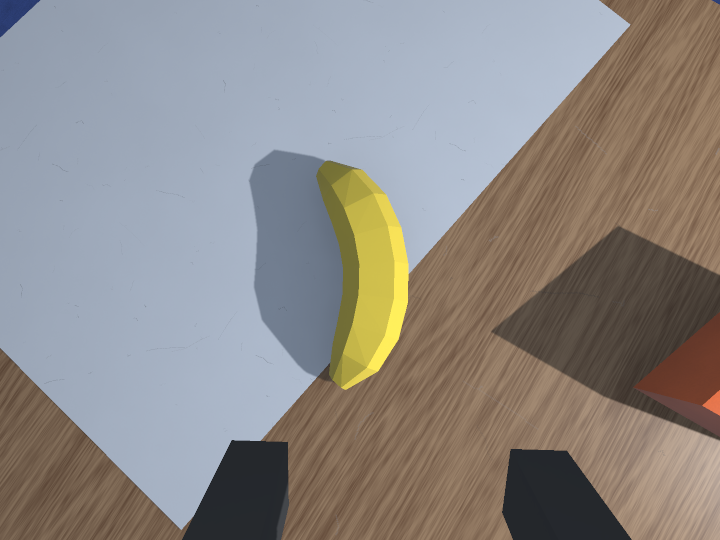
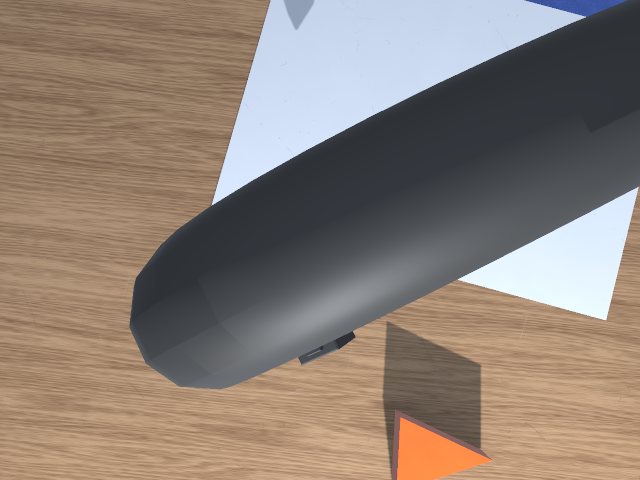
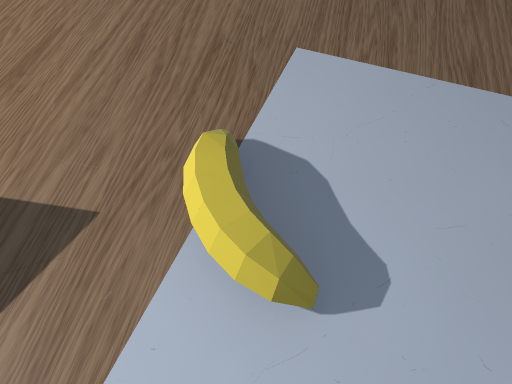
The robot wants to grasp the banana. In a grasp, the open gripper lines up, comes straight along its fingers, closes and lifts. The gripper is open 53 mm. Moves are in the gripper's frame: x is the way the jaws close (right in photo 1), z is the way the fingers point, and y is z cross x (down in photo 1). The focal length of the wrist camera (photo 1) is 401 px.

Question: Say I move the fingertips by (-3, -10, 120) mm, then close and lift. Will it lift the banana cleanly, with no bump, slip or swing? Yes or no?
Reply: Yes
